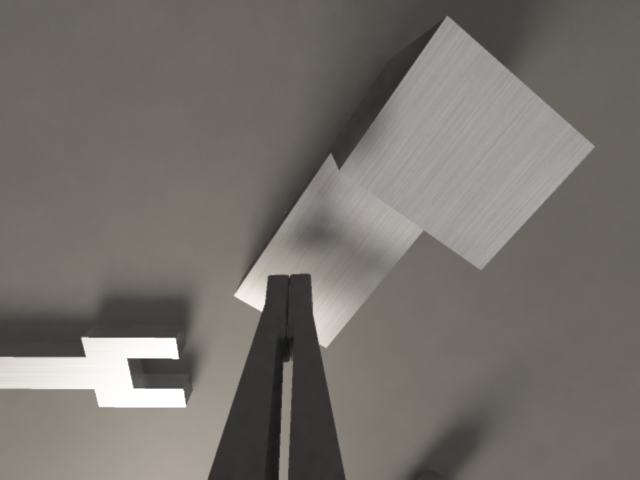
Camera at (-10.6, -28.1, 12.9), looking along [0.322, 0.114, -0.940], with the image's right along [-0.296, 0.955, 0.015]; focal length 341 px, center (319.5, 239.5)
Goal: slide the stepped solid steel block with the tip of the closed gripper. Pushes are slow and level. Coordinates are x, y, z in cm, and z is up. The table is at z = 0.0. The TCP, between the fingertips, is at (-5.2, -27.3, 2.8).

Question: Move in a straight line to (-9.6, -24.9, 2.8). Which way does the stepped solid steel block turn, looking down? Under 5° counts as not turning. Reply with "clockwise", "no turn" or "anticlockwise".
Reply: no turn

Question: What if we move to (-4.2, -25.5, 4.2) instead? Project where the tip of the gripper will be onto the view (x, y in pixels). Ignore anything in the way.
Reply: (332, 352)

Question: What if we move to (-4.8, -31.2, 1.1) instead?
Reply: (188, 249)
